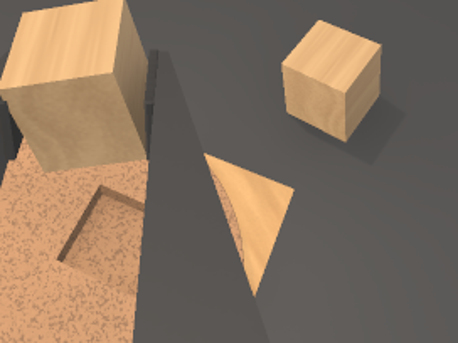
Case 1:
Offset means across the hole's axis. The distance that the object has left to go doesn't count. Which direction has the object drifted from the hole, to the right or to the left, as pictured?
It has drifted to the right.

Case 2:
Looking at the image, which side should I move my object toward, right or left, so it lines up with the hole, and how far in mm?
Left, 1.4 mm

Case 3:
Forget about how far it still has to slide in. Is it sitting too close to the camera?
No

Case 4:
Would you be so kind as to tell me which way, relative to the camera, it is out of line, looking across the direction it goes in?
Away from the camera

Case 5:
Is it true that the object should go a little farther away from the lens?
No

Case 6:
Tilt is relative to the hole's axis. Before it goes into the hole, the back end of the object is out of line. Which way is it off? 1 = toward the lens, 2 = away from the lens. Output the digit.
2

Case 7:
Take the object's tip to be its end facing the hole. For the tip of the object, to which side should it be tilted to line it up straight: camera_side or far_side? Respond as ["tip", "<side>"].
["tip", "far_side"]

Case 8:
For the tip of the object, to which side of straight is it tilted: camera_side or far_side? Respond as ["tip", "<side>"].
["tip", "camera_side"]

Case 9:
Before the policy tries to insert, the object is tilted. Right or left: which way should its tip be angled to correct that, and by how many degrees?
Left, 10 degrees

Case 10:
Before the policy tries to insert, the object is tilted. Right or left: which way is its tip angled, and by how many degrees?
Right, 10 degrees

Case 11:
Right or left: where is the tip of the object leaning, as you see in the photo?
right

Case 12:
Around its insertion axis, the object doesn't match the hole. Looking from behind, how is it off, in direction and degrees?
Counter-clockwise by 24°

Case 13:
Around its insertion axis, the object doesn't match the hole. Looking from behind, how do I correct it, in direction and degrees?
Clockwise by 24°
